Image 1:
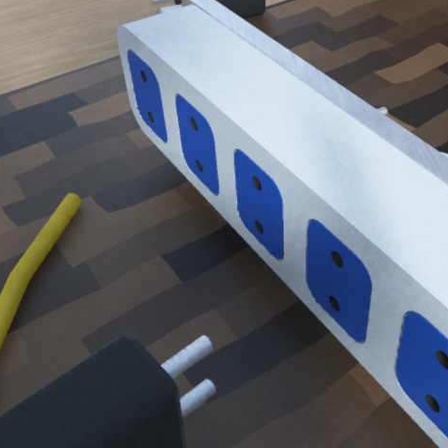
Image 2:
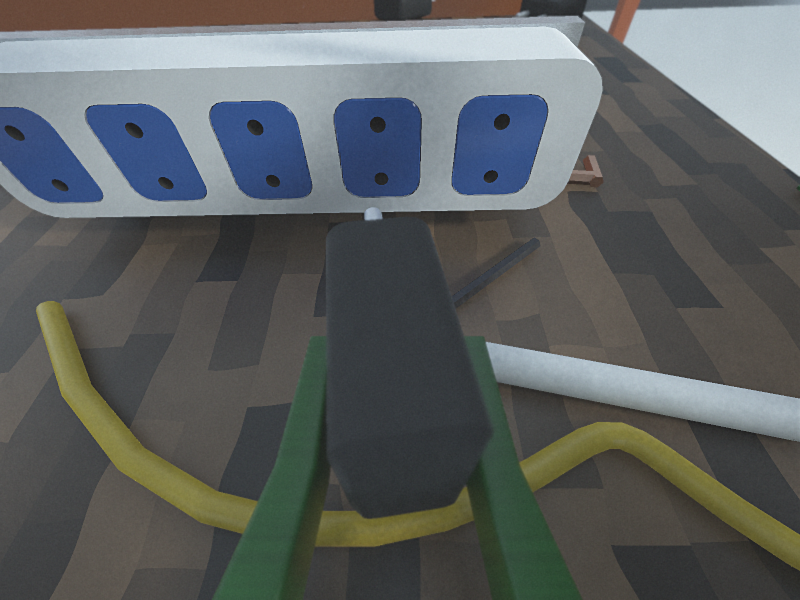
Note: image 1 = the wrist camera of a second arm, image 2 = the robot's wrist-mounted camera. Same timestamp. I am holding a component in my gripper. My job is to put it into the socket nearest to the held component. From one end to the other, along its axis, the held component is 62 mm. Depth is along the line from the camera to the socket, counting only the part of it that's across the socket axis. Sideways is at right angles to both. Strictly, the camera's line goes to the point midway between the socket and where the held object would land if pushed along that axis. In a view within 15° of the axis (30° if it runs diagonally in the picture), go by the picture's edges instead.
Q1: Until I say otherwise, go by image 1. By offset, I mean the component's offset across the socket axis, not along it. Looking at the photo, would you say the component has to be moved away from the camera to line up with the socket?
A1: No

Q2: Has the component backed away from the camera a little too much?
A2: Yes

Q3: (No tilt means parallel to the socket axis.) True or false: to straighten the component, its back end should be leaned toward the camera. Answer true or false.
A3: false

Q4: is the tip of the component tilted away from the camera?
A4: yes

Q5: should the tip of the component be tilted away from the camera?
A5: no

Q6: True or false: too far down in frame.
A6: True

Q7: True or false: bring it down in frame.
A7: False

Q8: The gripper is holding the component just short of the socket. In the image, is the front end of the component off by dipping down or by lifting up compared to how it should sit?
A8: up

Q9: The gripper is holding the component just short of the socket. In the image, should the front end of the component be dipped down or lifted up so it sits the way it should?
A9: down
